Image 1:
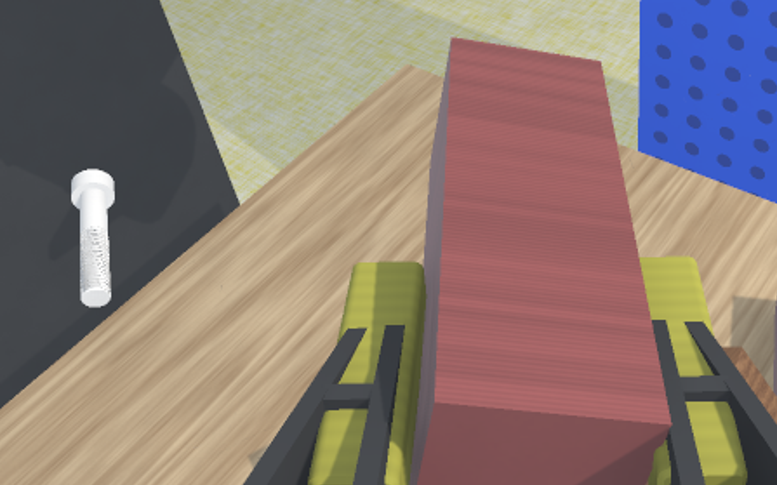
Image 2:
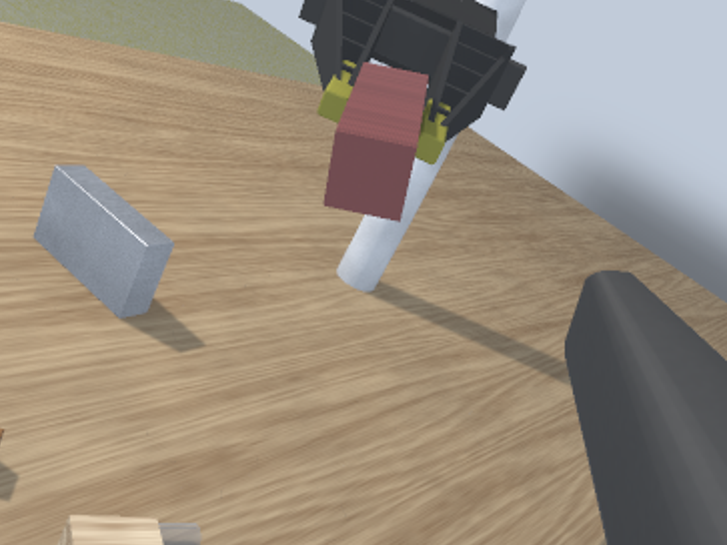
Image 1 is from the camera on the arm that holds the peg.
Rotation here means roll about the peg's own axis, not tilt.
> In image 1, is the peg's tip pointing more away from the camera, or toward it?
away

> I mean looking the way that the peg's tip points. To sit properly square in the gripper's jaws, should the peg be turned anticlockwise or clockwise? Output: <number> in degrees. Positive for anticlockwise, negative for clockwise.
12

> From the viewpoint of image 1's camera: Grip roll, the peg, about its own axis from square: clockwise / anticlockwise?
clockwise
